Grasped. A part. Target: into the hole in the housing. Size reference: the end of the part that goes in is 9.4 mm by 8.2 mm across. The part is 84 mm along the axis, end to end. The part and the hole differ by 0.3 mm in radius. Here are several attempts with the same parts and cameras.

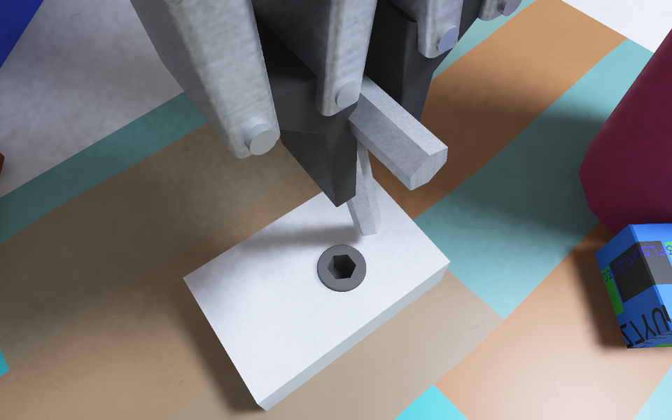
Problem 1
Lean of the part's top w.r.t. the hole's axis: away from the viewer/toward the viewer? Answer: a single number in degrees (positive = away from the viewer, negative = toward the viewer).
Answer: -7.0
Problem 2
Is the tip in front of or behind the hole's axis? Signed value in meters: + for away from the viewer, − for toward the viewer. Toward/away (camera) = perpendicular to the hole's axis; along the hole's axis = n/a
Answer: 0.0132
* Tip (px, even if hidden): [368, 224]
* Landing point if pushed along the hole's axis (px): [367, 234]
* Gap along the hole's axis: 0.0074 m

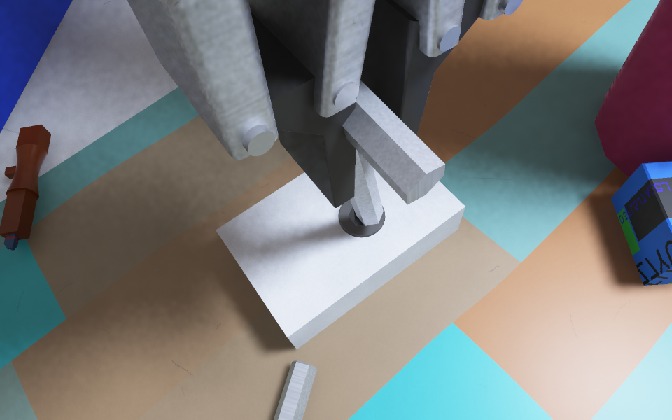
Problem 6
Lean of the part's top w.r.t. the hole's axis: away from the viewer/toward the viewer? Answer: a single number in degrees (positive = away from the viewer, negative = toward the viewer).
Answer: -9.0
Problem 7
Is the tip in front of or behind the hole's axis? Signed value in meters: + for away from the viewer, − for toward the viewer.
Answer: -0.0043
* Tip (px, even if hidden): [370, 214]
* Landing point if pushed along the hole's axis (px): [370, 224]
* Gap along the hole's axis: 0.0080 m

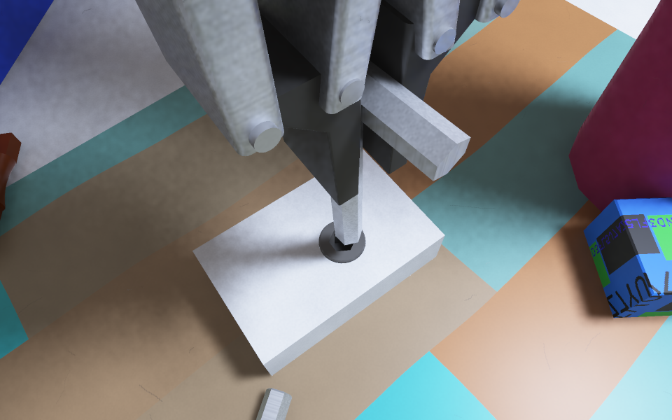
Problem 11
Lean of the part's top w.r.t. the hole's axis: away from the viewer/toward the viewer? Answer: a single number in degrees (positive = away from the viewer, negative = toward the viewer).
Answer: -4.0
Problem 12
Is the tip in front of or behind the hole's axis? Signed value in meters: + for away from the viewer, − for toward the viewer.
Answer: -0.0028
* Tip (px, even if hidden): [348, 233]
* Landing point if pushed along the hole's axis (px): [348, 246]
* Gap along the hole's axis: 0.0106 m

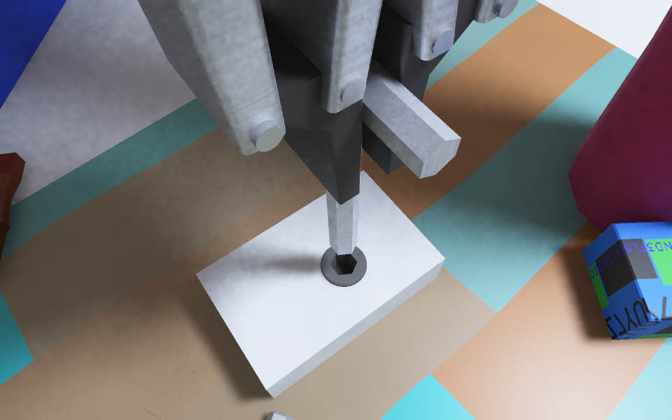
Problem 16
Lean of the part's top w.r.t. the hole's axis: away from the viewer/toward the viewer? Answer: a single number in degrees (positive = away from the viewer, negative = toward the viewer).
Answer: 0.0
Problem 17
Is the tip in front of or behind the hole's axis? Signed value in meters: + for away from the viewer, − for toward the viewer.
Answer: 0.0000
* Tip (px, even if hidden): [343, 244]
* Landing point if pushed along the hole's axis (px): [343, 263]
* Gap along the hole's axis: 0.0166 m
